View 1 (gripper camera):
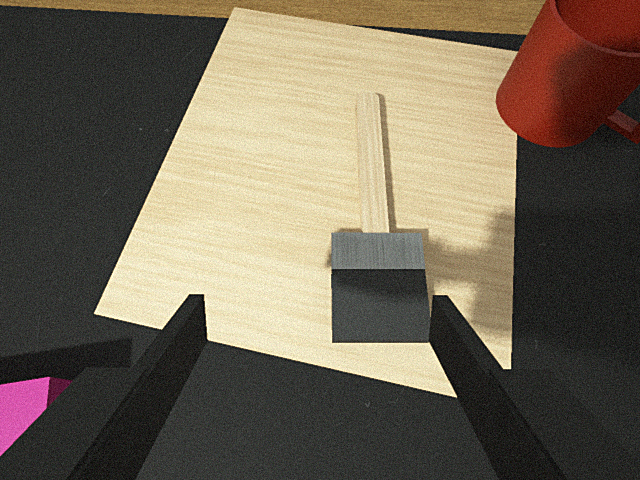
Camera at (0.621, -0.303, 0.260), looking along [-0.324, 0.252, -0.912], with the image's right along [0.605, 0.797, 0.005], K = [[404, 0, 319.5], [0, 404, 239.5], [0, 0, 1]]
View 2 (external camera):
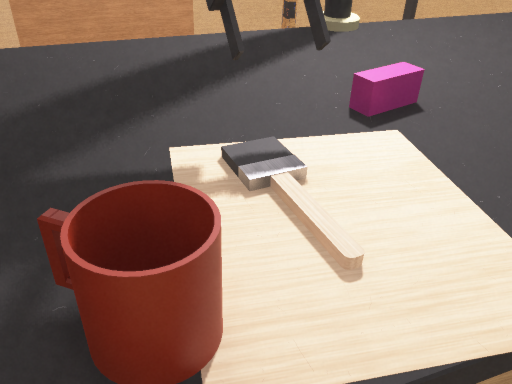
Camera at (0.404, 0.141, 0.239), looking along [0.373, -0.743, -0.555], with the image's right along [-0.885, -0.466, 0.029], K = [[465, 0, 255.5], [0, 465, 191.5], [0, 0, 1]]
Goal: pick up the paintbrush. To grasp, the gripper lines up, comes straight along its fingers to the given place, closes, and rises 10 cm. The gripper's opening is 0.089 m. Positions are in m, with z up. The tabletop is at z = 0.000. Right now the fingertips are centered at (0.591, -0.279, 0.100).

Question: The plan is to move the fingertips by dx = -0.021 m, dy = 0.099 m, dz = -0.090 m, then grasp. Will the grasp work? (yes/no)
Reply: no

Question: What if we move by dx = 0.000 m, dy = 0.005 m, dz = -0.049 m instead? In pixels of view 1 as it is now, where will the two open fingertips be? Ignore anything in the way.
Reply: (238, 333) and (412, 334)

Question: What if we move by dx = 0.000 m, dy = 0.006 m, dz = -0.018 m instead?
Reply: (228, 318) and (428, 319)

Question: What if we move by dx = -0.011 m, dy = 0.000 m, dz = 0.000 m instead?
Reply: (192, 294) and (410, 295)

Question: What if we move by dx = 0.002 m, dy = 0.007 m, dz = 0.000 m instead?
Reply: (223, 309) and (445, 310)

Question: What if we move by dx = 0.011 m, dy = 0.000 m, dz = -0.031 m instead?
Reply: (236, 351) and (429, 352)

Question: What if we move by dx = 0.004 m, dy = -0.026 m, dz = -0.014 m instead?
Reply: (165, 370) and (382, 371)

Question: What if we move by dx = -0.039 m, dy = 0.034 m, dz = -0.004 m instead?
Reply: (229, 208) and (423, 209)

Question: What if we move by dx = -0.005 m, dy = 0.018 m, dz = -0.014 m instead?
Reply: (244, 289) and (443, 290)
